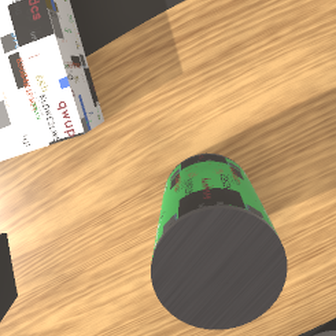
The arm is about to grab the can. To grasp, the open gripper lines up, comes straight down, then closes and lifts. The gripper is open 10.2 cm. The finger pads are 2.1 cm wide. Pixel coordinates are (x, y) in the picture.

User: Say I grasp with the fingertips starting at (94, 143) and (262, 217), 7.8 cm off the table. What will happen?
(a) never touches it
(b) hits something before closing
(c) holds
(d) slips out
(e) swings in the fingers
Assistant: b
